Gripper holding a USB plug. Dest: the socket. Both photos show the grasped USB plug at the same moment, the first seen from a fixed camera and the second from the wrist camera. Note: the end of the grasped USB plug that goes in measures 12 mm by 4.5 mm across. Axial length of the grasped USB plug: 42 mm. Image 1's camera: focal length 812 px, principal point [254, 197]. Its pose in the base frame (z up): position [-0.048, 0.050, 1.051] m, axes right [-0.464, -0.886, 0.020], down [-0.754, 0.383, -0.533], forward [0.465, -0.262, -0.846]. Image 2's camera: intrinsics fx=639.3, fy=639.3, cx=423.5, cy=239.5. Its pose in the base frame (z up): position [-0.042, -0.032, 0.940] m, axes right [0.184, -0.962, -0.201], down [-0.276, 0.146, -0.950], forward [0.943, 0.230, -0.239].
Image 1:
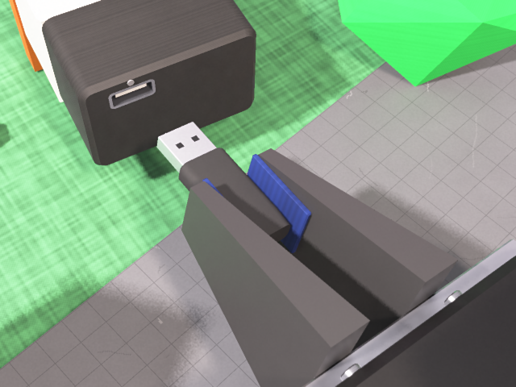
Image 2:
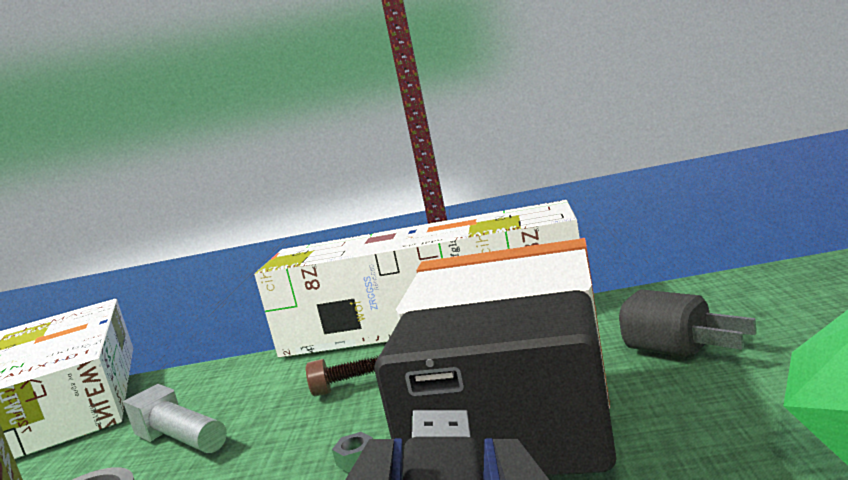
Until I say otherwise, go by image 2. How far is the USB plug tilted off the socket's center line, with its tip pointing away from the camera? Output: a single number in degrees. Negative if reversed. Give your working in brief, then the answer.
Tip at [440, 418]
20 mm back along its center line: [442, 475]
If it were straight, that would be at [423, 475]
The difference has a component of 5.4 px toward the camera
At about 4.37 px/mm, that's 5.4 / 4.37 = 1.2 mm
Its back end leans asin(1.2 / 20) = 3° that way, so its tip points away from the camera
Answer: +3
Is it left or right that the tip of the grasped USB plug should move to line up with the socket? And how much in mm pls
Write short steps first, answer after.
Tip at [440, 418], socket at [434, 381]
Gap along the axis ≈ 18.9 mm
Pushed straight in, it lands at [452, 377]
Its miss has a component of 16.0 px right
Scale that way ≈ 4.01 px/mm
Offset = 16.0 / 4.01 = 4.0 mm
Answer: left, 4.0 mm
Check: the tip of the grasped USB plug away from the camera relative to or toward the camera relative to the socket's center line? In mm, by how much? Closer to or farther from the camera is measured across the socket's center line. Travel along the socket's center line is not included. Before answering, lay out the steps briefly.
Image 2: tip at [440, 418], socket at [434, 381]
Image 1: tip at [174, 133], socket at [132, 94]
Let g be the gap along the axis, d the offset away from image 2's camera, and s the offset to the right in image 2
s ≈ 4.0 mm
In image 2 it looks 7.1 mm out along the axis: 0.5 g + 0.86 d - 0.02 s = 7.1
In image 1 it looks 15.2 mm out along the axis: 0.79 g + 0.47 d + 0.4 s = 15.2
Solving: g = 18.7 mm, d = -2.5 mm
Answer: toward, 2.5 mm
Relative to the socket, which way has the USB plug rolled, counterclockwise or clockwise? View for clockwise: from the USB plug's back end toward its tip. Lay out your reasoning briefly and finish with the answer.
Across its tip, its midline runs from [412, 418] to [467, 418]
Matched to the socket, that would run from [413, 423] to [466, 413]
So it's rolled about 12° clockwise
Answer: clockwise
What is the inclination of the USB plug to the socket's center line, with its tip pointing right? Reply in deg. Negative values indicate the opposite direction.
-10
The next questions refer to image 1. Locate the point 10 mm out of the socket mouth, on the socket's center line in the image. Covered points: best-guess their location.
[146, 118]
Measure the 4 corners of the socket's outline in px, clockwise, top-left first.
[111, 96], [151, 81], [152, 92], [113, 107]
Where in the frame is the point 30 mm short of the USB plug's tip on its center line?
[240, 208]
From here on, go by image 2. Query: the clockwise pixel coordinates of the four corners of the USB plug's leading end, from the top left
[412, 409], [467, 409], [466, 427], [412, 427]
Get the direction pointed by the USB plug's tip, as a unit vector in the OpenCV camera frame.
[0.00, -0.27, 0.96]
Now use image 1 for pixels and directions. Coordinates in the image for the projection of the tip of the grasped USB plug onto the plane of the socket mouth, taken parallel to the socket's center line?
[147, 87]
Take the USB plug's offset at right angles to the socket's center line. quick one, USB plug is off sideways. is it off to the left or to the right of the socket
to the right
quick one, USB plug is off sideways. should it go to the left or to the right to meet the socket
to the left
